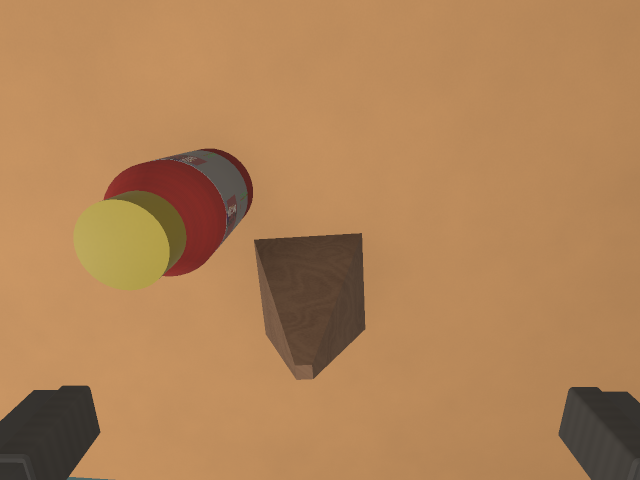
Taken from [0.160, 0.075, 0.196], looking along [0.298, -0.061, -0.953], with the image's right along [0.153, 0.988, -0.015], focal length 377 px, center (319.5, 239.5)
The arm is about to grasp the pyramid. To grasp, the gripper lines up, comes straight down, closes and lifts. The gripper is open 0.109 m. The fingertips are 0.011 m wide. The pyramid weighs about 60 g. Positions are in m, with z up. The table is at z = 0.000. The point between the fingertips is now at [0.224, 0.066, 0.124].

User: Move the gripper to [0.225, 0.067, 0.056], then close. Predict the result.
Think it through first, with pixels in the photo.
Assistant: Open fingertips: [197, 290] and [464, 289]
Their height above the table: 0.056 m
Way in: clear.
Between the pads: nothing. They close 0.007 m to the side of it.
Answer: The fingers miss it, and close on air.
